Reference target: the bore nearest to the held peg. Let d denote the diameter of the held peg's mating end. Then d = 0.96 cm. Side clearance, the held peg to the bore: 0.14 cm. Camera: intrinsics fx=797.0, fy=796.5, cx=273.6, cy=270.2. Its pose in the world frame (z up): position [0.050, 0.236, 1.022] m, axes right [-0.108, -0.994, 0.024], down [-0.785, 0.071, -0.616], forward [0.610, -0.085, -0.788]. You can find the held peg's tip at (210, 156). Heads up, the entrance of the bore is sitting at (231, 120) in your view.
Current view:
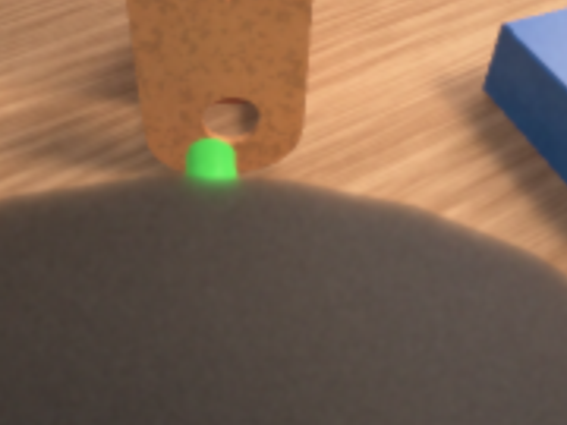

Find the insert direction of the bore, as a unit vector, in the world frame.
[1.00, 0.00, 0.00]
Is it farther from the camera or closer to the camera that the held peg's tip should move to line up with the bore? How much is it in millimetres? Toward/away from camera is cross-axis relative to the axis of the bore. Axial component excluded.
Farther, 1.1 mm
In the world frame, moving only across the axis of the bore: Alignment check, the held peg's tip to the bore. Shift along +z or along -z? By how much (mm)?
-z, 0.9 mm
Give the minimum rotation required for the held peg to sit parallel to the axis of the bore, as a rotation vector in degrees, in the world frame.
[0, -1, 3]
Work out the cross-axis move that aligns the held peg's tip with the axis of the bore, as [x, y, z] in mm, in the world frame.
[0.0, -5.1, -0.9]
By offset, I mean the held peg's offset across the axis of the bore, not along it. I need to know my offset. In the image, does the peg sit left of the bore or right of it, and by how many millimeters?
Left of it, 5.0 mm
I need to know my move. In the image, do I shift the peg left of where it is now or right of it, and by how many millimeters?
Right of it, 5.0 mm
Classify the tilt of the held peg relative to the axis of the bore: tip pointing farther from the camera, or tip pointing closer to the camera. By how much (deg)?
Farther, 2°
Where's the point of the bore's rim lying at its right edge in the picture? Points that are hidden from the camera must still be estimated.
(261, 118)
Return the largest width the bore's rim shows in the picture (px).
59 px
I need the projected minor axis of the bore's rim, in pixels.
45 px
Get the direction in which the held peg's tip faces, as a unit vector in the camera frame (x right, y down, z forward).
[-0.06, -0.77, 0.63]
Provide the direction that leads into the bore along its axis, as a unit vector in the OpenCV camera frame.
[-0.11, -0.78, 0.61]
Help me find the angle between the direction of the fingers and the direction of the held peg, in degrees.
31°
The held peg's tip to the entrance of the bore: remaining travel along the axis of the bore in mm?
11.3 mm
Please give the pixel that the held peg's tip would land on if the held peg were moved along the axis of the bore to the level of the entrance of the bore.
(207, 118)
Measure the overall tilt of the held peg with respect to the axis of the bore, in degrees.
3°
